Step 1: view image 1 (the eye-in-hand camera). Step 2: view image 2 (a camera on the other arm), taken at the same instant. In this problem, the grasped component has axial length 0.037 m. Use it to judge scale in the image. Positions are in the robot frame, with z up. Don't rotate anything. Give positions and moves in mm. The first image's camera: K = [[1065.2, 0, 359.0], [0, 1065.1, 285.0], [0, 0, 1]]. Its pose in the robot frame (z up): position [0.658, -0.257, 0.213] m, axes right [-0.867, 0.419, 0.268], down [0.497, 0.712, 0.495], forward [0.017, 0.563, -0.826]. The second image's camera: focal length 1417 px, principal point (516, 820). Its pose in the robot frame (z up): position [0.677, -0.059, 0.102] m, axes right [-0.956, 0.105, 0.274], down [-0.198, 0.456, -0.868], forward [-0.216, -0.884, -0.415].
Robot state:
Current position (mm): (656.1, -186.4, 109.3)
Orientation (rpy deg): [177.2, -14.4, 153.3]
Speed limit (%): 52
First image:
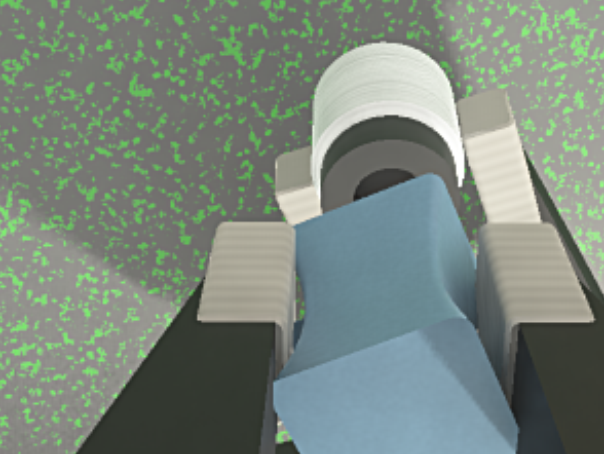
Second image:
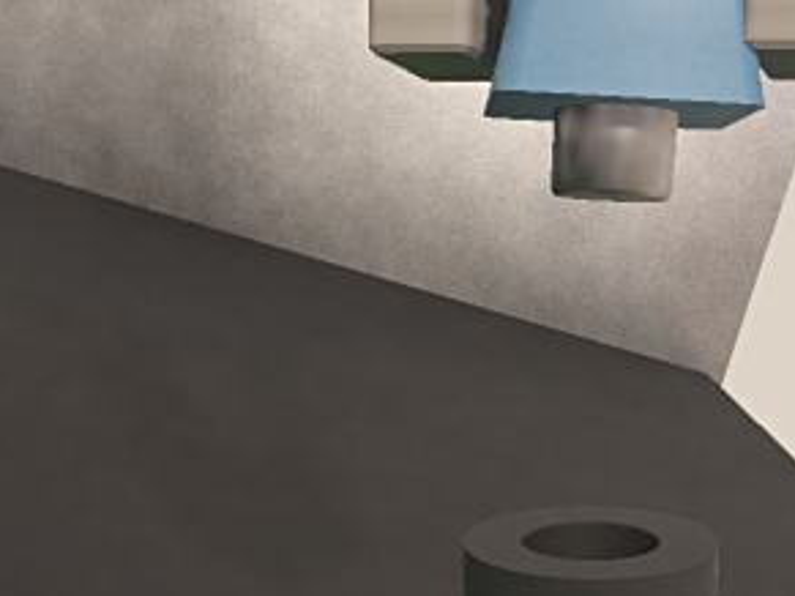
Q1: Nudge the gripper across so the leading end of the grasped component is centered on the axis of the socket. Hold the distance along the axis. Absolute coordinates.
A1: (658.7, -176.0, 108.6)
